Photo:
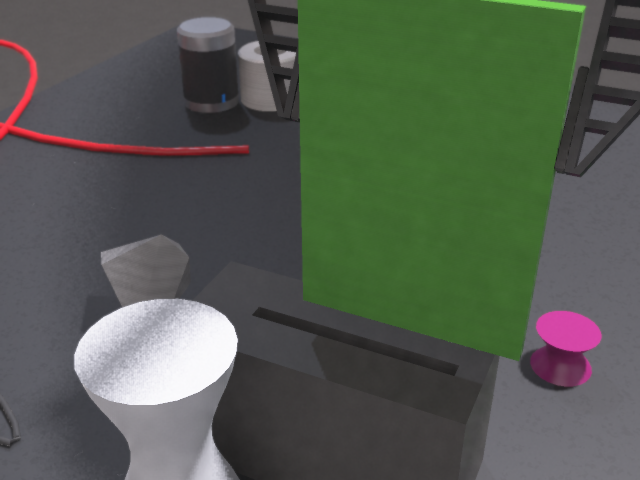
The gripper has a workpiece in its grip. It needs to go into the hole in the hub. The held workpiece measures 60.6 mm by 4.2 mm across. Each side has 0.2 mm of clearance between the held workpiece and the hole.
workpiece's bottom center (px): (408, 325)
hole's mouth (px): (351, 339)
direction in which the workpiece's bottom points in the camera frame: [0.00, 0.84, 0.55]
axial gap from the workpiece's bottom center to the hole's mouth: 8.8 mm
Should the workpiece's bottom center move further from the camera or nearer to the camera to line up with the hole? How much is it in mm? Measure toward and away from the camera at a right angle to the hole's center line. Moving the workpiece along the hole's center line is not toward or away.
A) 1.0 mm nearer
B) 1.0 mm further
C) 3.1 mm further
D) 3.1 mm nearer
C
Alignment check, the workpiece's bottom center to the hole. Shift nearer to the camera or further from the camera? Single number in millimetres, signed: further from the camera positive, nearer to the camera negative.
3.1
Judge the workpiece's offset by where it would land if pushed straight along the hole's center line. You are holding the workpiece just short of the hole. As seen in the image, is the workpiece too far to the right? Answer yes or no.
Yes
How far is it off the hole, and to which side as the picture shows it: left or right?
15.3 mm to the right
